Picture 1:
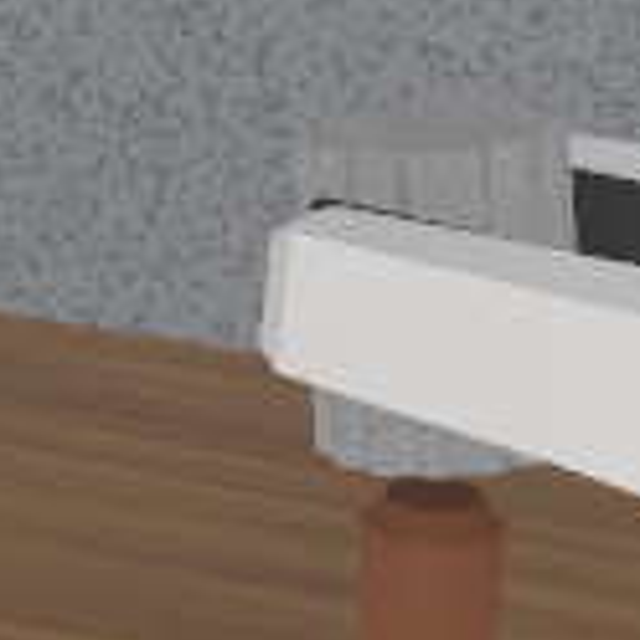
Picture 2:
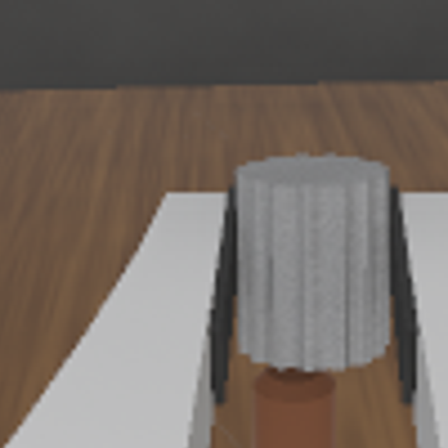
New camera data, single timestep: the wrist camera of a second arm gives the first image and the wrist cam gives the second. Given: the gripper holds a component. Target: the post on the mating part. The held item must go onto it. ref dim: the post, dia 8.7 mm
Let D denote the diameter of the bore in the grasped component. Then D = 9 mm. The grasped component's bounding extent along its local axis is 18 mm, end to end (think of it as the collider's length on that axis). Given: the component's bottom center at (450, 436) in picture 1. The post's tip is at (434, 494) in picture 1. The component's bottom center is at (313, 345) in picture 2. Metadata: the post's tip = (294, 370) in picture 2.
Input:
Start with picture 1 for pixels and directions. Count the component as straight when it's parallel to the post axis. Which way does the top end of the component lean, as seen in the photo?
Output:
Left
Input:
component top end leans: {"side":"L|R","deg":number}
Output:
{"side":"L","deg":7}
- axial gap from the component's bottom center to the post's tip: 2.9 mm
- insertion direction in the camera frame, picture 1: [-0.03, 0.97, 0.24]
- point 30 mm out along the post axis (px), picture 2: (292, 90)
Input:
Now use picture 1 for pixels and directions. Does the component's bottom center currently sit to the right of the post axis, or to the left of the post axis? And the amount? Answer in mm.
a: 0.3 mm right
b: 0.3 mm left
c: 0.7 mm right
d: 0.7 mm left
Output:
c
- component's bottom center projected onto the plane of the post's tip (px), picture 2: (313, 370)
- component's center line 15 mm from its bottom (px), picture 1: (433, 184)
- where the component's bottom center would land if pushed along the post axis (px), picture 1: (447, 483)
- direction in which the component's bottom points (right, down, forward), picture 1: [0.08, 0.98, 0.19]
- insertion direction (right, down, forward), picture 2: [0.00, 0.95, 0.30]
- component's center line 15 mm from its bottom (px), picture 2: (312, 203)
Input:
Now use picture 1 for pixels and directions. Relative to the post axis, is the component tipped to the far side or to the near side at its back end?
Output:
far side
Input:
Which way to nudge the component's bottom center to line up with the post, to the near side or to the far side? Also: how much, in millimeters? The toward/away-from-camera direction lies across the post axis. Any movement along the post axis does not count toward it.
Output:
near side, 1.9 mm
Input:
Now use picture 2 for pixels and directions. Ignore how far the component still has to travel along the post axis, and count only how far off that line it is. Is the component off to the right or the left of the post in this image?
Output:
The right
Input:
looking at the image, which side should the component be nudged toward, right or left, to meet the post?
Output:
left
